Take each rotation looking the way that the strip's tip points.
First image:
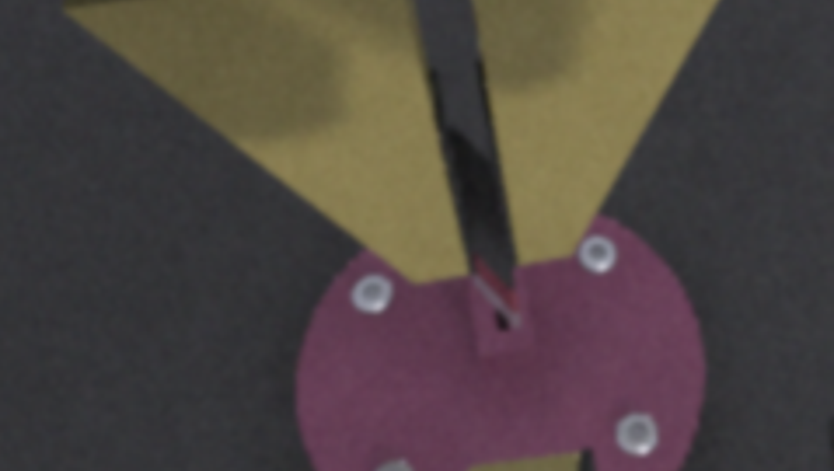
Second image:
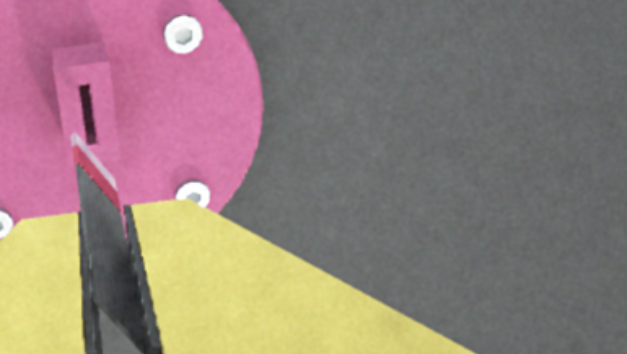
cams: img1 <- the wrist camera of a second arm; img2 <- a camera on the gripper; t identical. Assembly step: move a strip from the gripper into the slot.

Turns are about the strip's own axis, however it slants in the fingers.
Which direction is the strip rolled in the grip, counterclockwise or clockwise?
Counterclockwise
